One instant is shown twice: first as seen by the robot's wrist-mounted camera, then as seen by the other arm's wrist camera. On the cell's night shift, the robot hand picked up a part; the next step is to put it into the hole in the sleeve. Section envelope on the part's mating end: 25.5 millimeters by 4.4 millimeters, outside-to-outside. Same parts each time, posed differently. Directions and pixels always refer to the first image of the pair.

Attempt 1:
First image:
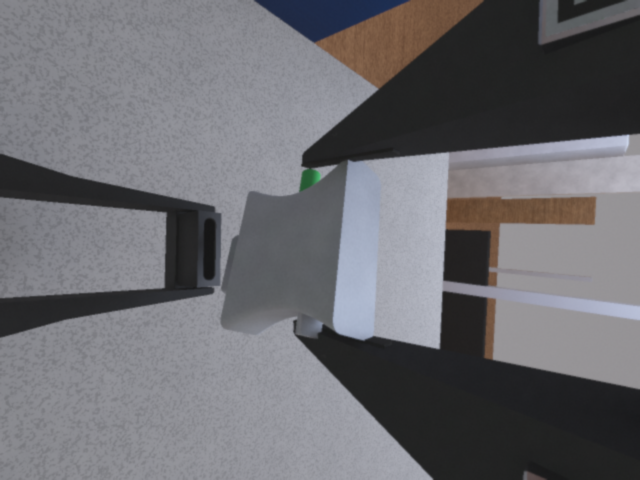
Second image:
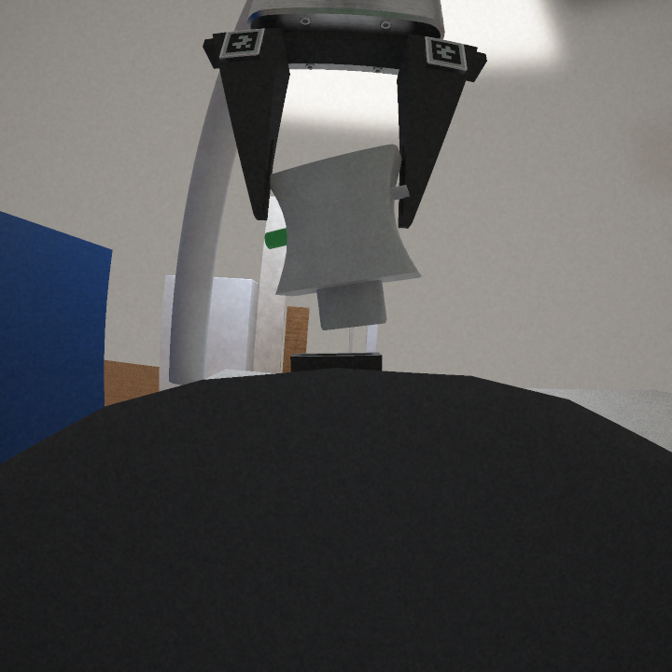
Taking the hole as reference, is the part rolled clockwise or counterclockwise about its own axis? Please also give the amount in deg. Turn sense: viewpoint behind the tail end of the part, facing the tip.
18.1° clockwise

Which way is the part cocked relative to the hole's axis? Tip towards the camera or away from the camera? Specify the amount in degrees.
1.2° towards

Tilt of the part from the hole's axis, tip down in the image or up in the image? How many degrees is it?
6.0° down
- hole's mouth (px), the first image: [209, 248]

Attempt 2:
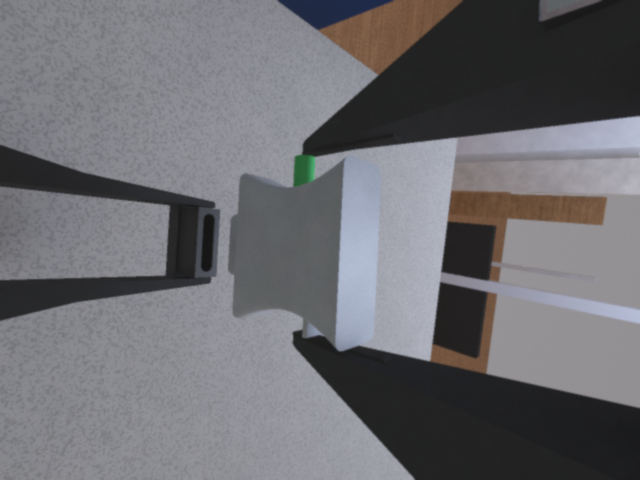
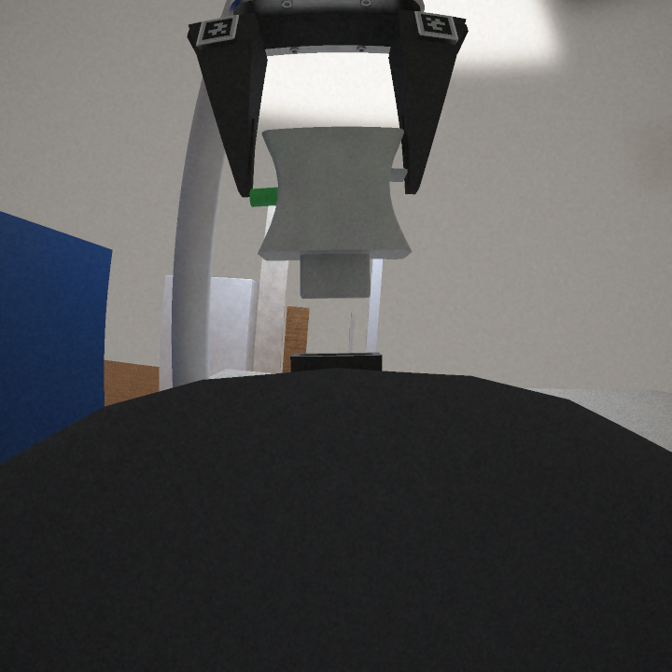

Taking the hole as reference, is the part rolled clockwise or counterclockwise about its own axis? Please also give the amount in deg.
0.0°

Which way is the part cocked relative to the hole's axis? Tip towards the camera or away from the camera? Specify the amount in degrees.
0.0°

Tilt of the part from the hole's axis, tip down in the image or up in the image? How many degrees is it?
0.0°
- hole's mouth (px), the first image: [207, 242]

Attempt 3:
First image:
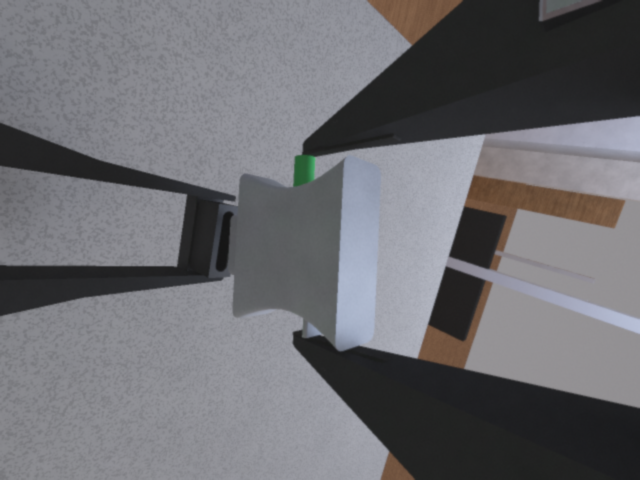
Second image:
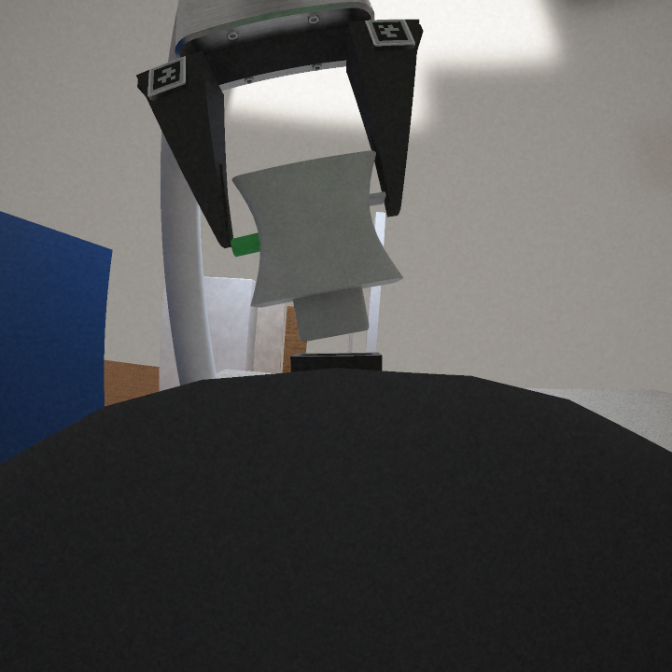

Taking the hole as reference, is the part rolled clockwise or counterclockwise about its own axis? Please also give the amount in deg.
0.0°

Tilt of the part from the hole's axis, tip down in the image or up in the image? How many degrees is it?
9.3° down
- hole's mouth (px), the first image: [225, 241]
